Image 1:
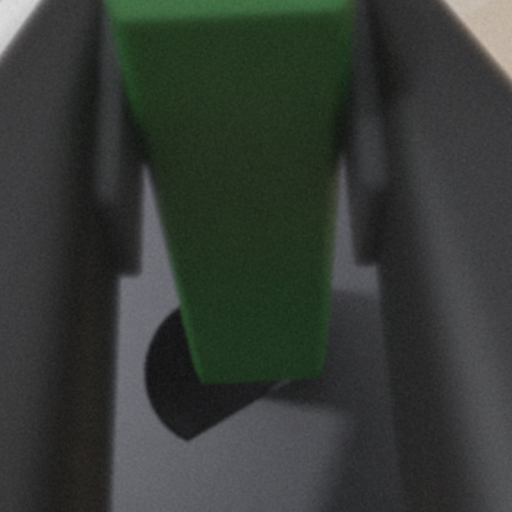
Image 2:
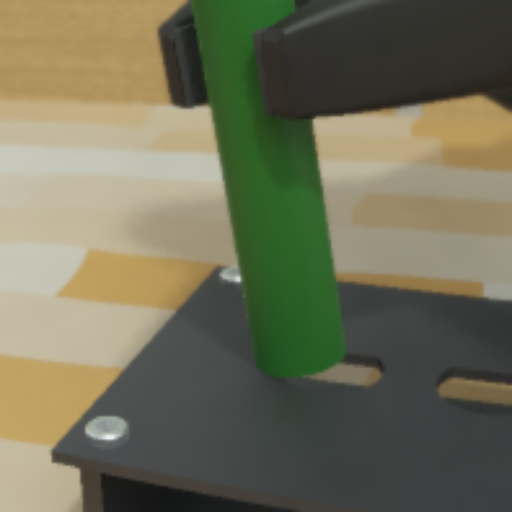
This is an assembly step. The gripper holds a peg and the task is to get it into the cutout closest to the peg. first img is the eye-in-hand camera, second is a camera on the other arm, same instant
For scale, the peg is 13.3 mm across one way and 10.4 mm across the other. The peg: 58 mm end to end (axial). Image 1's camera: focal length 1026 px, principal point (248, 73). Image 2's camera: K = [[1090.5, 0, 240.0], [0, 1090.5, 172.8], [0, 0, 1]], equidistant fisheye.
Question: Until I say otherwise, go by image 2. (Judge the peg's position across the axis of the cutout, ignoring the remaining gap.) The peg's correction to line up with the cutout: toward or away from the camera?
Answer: Toward
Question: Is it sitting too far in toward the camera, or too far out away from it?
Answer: Too far out away from it
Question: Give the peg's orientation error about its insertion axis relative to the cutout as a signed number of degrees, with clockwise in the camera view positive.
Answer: 26°
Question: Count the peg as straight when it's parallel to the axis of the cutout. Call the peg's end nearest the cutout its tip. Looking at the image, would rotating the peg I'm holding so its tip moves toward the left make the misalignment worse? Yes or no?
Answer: No
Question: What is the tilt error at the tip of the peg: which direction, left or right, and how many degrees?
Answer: Right, 9°
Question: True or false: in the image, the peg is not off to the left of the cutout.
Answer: False
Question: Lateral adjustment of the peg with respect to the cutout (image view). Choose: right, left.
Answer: Right
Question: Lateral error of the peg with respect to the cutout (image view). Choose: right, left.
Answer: Left
